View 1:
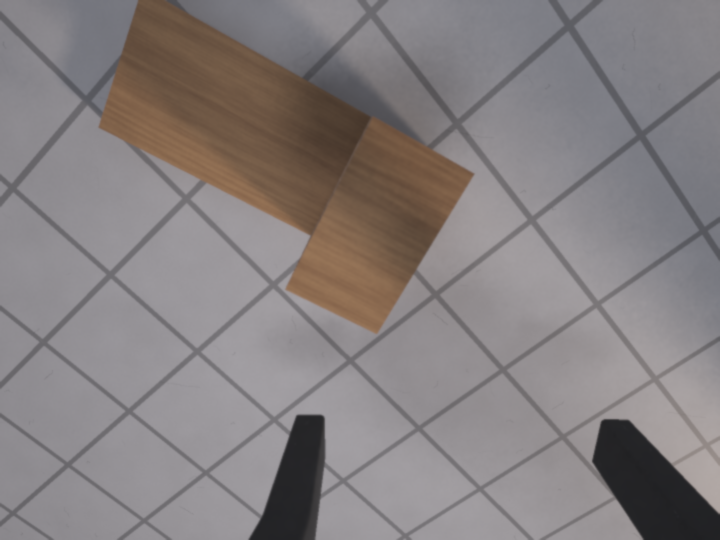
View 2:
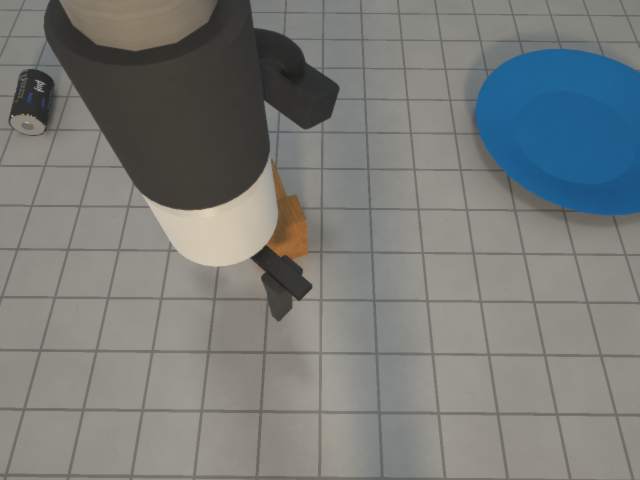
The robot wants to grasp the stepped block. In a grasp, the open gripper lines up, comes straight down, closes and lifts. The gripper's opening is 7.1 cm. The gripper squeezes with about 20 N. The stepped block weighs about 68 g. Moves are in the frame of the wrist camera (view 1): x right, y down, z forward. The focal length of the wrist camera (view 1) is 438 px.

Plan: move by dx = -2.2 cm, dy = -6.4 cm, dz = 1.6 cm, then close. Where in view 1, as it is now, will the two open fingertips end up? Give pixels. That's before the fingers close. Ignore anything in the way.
(257, 204) and (494, 207)

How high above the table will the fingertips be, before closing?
3.3 cm

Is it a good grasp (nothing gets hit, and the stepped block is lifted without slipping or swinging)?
Yes
